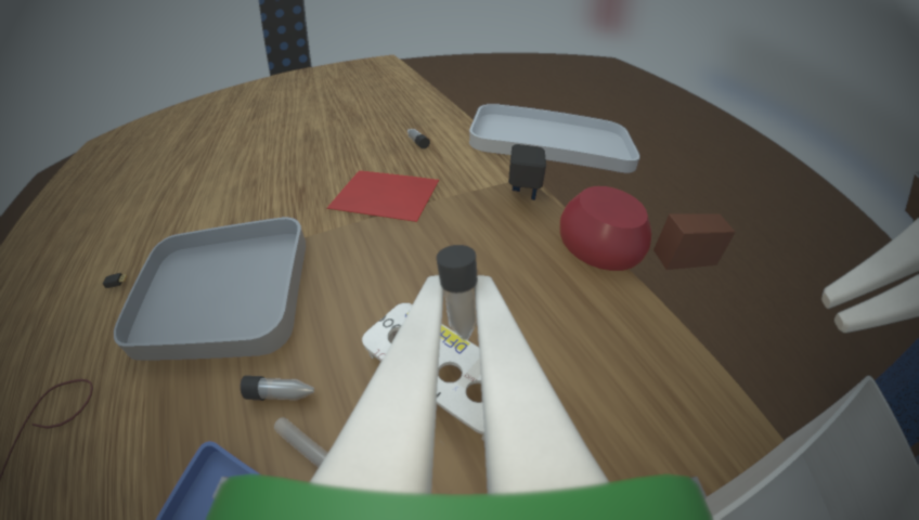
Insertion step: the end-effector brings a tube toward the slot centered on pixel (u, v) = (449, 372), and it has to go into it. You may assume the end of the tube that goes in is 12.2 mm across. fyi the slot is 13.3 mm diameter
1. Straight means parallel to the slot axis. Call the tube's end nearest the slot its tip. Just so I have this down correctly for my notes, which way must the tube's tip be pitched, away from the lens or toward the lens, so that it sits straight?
Away
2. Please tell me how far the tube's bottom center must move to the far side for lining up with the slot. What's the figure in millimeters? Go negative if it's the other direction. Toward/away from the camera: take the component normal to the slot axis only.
+2.8
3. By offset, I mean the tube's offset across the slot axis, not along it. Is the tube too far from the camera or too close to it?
Too close to the camera, by 2.8 mm.
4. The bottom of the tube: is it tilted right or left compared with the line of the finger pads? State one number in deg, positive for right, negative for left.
+5
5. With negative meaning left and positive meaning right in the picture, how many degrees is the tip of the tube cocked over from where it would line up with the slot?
6°
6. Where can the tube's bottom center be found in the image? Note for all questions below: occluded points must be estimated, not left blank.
(465, 338)
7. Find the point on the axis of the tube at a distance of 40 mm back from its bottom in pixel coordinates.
(457, 266)
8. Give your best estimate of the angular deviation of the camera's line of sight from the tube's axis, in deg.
42°
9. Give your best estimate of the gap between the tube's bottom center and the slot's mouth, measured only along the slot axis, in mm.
36.0 mm
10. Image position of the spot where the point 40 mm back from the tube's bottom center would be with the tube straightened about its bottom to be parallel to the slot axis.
(468, 275)
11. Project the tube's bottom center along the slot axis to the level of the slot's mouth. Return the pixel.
(462, 377)
